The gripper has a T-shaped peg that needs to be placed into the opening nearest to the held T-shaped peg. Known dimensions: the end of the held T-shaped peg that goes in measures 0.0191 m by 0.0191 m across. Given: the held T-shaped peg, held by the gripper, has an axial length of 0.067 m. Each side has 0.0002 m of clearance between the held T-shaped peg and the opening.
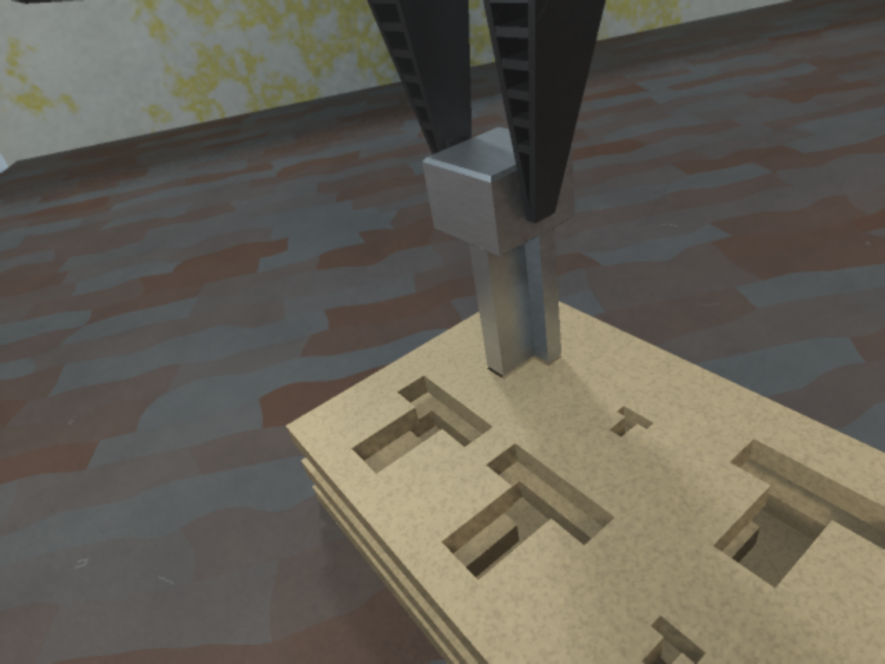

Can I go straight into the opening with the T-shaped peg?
Yes. It's lined up and straight, so push it straight in.
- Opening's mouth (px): x=517, y=358
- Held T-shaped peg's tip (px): x=518, y=358
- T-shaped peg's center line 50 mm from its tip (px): x=501, y=212
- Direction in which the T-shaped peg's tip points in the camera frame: [0.16, 0.80, 0.57]
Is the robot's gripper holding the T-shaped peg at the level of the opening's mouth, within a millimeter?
Yes
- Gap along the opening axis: 0.2 mm
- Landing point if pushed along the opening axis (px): x=518, y=359
